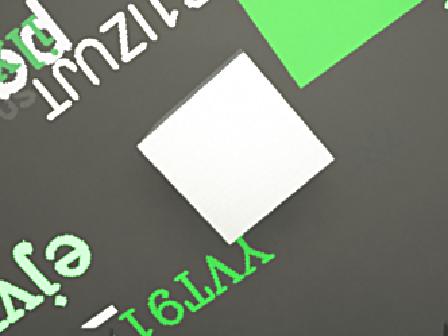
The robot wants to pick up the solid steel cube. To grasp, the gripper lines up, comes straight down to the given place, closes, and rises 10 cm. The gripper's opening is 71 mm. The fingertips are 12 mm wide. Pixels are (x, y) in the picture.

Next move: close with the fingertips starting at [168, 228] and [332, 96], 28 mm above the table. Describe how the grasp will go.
It's held firmly, and lifts cleanly.
